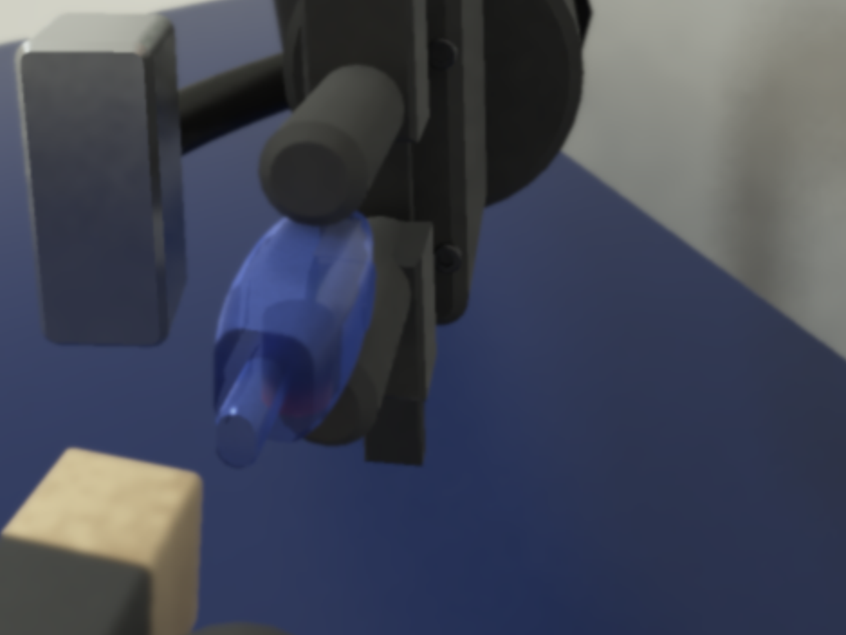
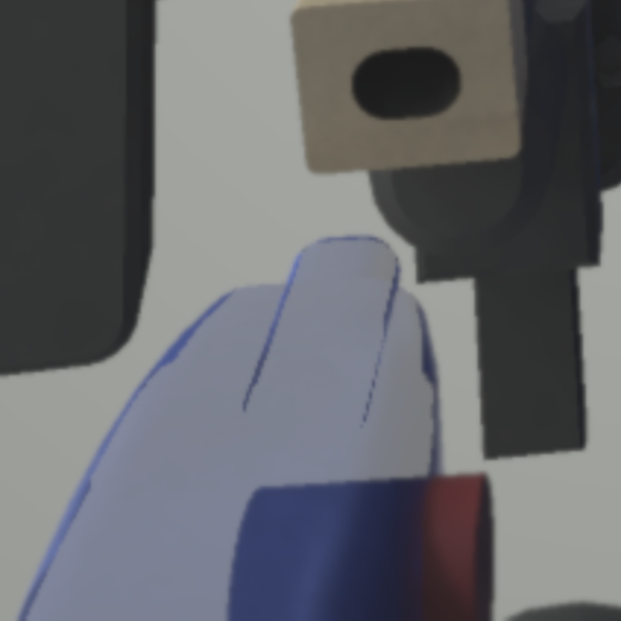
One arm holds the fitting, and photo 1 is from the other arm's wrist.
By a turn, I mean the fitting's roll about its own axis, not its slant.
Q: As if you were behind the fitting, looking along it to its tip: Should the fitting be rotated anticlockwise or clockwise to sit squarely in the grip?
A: Clockwise
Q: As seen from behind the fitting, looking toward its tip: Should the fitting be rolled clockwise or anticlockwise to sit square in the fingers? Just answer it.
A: Clockwise
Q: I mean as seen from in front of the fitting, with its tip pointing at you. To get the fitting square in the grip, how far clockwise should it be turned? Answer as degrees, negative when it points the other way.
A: -5
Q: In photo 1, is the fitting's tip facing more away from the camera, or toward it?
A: Toward
